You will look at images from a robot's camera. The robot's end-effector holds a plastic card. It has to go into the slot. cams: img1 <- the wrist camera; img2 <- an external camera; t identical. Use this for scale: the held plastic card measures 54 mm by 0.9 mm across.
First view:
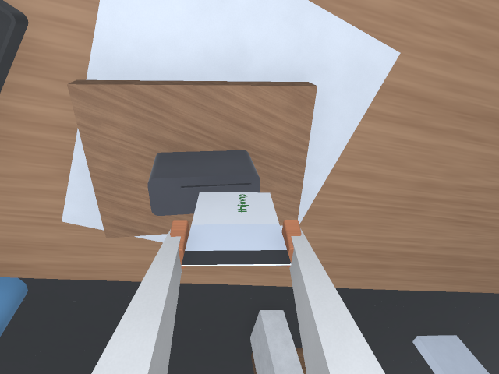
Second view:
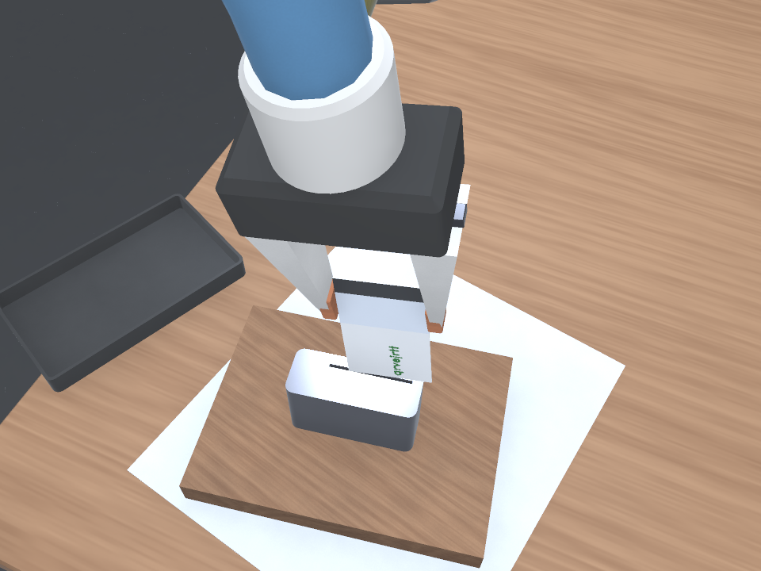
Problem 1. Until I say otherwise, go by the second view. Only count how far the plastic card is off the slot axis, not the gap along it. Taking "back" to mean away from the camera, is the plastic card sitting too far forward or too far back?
too far forward

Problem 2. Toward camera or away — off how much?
5.8 mm toward the camera.

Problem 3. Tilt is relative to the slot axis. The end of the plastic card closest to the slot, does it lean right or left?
It leans right.

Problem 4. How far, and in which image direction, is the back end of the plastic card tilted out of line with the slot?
5° to the left

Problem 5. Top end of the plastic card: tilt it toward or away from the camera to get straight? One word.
toward

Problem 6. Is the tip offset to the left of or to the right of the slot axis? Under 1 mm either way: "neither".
right
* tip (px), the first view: (234, 193)
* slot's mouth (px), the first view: (216, 185)
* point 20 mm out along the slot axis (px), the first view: (218, 198)
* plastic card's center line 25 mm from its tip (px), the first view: (235, 208)
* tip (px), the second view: (389, 376)
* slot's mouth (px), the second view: (370, 373)
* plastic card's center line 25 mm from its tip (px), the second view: (387, 351)
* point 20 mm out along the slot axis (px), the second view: (370, 357)
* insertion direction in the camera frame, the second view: [-0.01, 0.60, 0.80]
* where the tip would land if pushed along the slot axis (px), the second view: (389, 382)
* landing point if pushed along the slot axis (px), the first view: (233, 188)

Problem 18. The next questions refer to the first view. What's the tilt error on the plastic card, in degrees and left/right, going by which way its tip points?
6° right

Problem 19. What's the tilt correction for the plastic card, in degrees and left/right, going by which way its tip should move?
6° left
